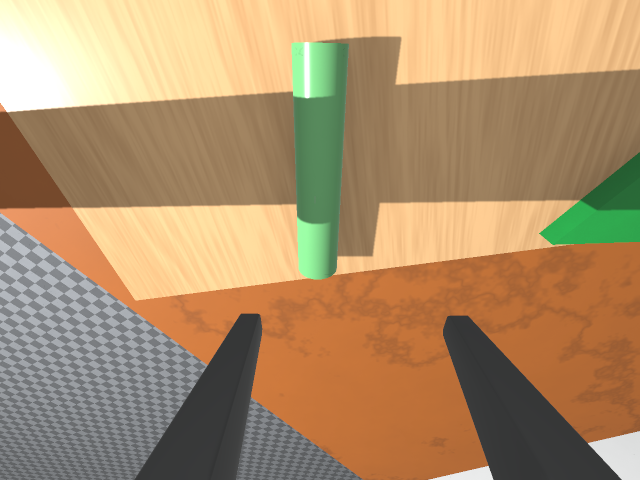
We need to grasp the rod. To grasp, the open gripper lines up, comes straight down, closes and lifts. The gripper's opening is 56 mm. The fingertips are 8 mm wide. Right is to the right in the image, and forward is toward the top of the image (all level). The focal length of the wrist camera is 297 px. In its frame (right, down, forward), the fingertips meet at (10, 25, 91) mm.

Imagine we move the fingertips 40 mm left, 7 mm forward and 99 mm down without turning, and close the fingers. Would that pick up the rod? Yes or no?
No

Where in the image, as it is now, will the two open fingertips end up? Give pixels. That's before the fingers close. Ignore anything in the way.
(220, 181) and (317, 181)

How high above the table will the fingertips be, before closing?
13 mm

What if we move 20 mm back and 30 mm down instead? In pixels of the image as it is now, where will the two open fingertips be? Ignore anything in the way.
(278, 300) and (409, 301)
